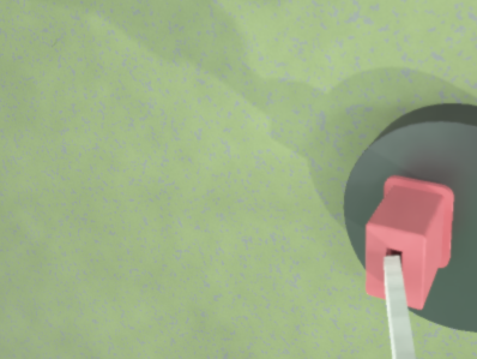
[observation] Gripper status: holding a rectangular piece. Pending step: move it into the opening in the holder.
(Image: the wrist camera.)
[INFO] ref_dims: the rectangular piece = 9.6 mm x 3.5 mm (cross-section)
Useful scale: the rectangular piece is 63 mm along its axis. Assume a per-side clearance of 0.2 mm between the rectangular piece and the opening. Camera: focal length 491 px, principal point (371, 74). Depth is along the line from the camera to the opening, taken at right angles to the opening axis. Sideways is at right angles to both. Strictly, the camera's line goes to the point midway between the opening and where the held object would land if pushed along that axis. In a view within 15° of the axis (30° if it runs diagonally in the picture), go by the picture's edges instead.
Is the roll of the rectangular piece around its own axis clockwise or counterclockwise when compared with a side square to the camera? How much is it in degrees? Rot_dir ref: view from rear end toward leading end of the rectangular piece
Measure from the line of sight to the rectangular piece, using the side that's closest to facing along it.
Clockwise, 5°

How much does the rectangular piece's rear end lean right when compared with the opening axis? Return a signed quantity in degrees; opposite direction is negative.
23

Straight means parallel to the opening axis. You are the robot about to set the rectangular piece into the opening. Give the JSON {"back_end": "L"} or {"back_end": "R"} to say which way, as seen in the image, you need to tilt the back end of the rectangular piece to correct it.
{"back_end": "L"}

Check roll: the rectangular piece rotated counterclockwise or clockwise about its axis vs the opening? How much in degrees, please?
Counterclockwise, 2°

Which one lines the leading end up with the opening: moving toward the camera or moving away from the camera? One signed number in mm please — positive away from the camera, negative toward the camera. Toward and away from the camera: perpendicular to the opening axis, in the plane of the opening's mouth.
-0.8

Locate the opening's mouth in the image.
(393, 267)

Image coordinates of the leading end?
(392, 273)

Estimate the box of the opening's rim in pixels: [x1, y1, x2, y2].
[385, 247, 402, 287]

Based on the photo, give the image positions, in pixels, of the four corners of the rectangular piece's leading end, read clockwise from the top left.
(383, 256), (399, 255), (400, 289), (385, 290)

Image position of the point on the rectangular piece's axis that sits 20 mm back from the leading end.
(401, 346)

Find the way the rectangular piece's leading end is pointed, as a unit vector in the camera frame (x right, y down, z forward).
[-0.05, -0.32, 0.95]

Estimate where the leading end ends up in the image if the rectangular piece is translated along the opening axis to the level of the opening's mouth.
(393, 270)

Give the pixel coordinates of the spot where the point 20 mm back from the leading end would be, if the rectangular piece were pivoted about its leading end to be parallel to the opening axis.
(358, 339)
